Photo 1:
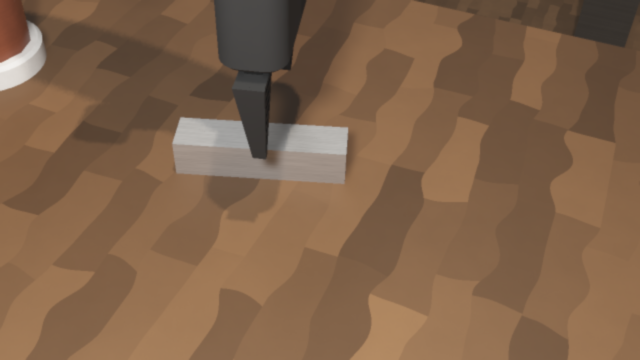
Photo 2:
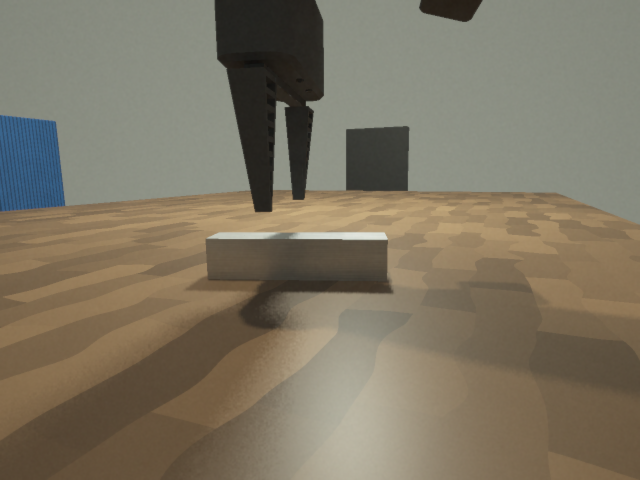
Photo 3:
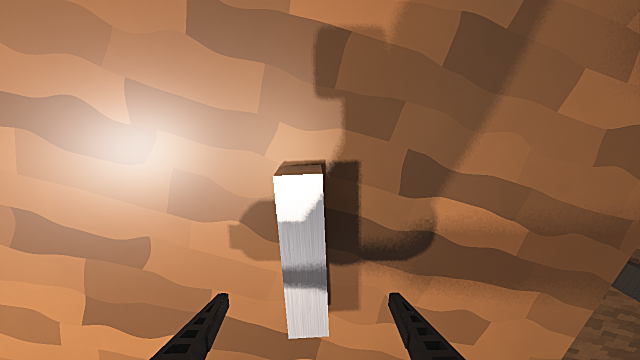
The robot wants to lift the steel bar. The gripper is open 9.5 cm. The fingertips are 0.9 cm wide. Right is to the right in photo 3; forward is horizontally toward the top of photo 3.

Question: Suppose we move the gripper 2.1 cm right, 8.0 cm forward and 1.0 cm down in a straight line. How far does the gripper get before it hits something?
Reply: All the way
